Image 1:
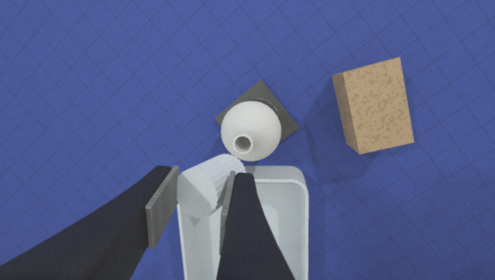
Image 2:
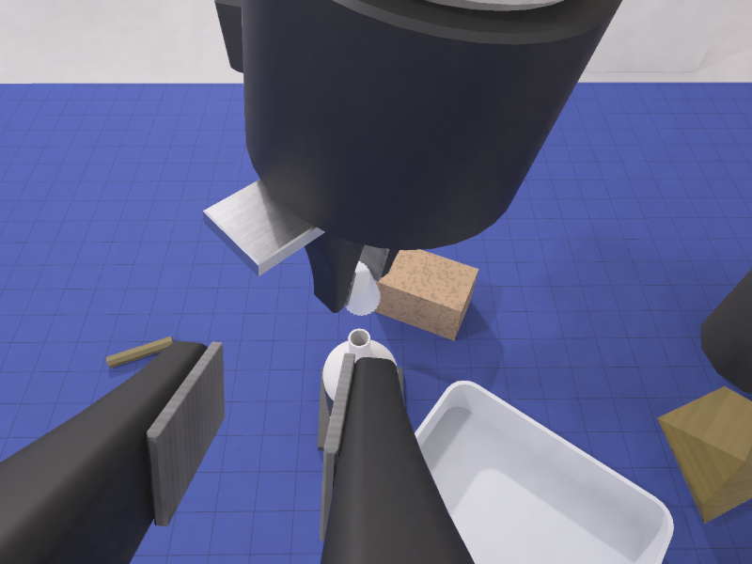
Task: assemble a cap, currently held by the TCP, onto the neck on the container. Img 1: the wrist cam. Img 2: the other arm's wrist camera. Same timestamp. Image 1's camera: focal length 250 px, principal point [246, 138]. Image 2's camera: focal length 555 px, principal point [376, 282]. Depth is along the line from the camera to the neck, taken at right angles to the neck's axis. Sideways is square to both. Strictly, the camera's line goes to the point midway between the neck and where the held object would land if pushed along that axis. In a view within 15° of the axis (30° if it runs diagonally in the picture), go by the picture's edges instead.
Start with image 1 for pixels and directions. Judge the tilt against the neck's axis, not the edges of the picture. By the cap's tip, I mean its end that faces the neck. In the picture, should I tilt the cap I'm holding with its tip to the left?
Yes
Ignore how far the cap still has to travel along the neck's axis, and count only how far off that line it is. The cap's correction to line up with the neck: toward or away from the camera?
Toward
